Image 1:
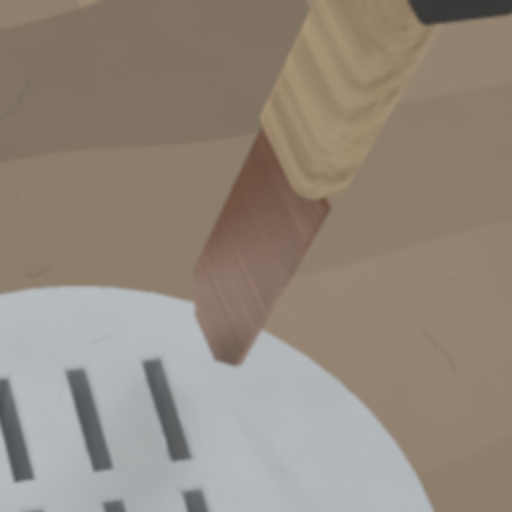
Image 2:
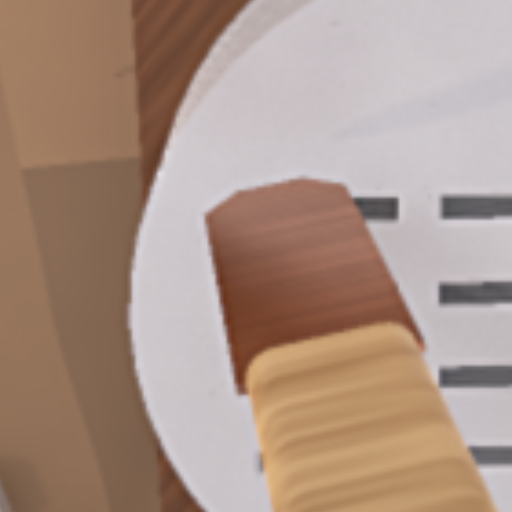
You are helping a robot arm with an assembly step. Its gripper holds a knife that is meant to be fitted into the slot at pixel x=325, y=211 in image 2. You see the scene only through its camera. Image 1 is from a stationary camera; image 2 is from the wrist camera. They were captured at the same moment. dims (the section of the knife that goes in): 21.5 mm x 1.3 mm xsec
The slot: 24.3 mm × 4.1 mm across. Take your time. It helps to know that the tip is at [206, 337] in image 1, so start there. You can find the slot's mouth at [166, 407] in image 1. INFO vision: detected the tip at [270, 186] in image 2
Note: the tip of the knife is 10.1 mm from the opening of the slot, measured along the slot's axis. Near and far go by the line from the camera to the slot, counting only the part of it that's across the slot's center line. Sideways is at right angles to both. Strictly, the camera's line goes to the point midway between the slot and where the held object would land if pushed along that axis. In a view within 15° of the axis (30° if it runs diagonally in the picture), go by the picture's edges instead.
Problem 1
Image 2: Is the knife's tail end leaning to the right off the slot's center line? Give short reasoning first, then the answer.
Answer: Tip at [270, 186]
50 mm back along its center line: [315, 320]
If it were straight, that would be at [255, 331]
The difference has a component of 60.1 px to the right
At about 8.39 px/mm, that's 60.1 / 8.39 = 7.2 mm
Its tail end leans asin(7.2 / 50) = 8° that way, so its tip points to the left
So: Yes

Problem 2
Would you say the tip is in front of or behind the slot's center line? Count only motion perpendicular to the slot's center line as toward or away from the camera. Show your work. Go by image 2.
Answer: Image 2: tip at [270, 186], slot at [325, 211]
Image 1: tip at [206, 337], slot at [166, 407]
Let g be the gap along the axis, d the offset away from image 2's camera, and s the offset to the right in image 2
s ≈ -8.9 mm
In image 2 it looks -4.0 mm out along the axis: 0.36 g + 0.93 d + 0.05 s = -4.0
In image 1 it looks 15.1 mm out along the axis: 0.59 g - 0.34 d - 0.73 s = 15.1
Solving: g = 10.1 mm, d = -7.7 mm
So: In front

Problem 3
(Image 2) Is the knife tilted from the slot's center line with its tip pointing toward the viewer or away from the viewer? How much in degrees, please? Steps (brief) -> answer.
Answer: Tip at [270, 186]
50 mm back along its center line: [315, 320]
If it were straight, that would be at [255, 331]
The difference has a component of 10.5 px toward the viewer
At about 7.61 px/mm, that's 10.5 / 7.61 = 1.4 mm
Its tail end leans asin(1.4 / 50) = 2° that way, so its tip points away from the viewer
So: Away, 2 degrees

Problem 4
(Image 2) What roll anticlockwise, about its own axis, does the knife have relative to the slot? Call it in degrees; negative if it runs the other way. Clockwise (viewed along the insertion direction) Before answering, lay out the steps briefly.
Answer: Across its tip, its midline runs from [237, 193] to [302, 179]
Matched to the slot, that would run from [236, 188] to [303, 184]
So it's rolled about 9° anticlockwise
So: 9

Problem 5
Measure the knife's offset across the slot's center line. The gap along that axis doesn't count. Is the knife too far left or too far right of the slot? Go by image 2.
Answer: left

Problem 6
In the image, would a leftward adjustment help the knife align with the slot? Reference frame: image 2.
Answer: No
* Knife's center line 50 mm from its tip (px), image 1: [279, 197]
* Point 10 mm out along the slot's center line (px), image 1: [175, 378]
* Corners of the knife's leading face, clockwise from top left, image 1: [194, 315], [198, 314], [217, 359], [214, 360]
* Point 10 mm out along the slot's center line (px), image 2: [325, 234]
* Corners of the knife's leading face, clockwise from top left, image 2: [237, 191], [302, 177], [303, 181], [237, 195]
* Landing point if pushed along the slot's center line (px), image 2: [272, 164]
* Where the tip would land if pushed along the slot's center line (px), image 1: [196, 367]
